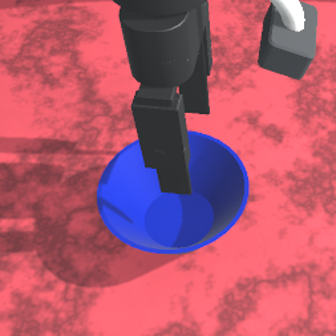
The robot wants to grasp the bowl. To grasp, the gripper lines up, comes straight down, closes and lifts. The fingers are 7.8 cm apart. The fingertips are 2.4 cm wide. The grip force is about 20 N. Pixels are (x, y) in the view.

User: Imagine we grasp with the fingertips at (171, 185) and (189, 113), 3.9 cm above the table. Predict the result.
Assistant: It swings in the fingers, since they grip too far from its center of mass.
